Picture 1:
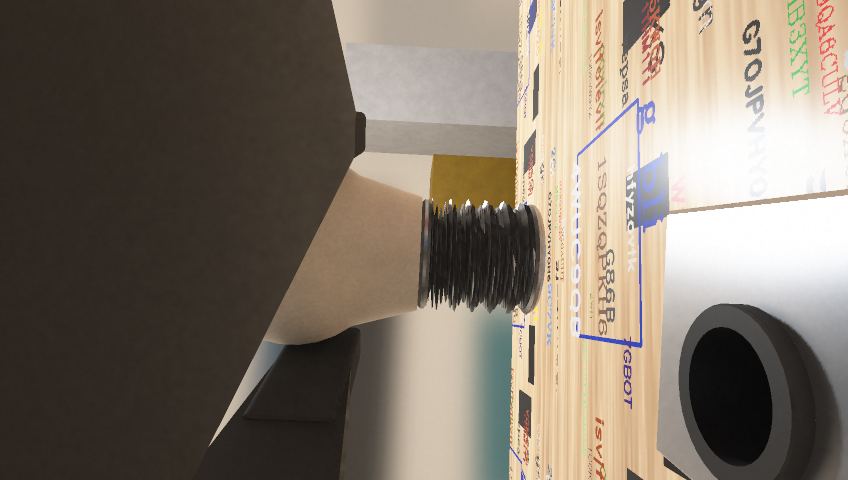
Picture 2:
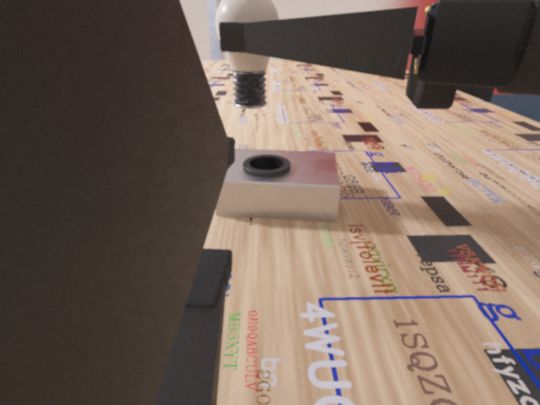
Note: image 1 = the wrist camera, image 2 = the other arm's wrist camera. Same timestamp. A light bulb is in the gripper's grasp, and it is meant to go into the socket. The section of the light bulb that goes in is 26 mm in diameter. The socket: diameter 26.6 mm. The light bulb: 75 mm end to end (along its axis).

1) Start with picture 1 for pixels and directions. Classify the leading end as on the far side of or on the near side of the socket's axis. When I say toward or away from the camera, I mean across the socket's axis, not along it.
Far side
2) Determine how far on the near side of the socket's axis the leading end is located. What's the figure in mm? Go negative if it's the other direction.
-12.0
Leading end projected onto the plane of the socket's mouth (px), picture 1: (688, 266)
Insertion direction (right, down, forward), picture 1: [1.00, 0.05, 0.02]
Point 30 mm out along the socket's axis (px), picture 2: (266, 123)
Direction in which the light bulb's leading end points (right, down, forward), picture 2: [0.00, 0.87, 0.50]
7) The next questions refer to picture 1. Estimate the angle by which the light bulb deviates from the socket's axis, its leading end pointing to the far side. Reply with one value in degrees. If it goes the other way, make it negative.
0.0
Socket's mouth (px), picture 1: (725, 394)
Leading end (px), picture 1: (532, 258)
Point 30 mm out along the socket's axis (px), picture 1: (576, 387)
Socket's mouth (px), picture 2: (266, 162)
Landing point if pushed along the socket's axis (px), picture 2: (251, 150)
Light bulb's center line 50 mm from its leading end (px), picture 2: (247, 31)
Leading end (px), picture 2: (250, 105)
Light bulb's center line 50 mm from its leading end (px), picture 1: (314, 248)
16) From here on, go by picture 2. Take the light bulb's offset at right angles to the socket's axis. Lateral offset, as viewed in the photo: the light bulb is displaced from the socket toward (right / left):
Left
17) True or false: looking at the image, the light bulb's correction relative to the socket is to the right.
True
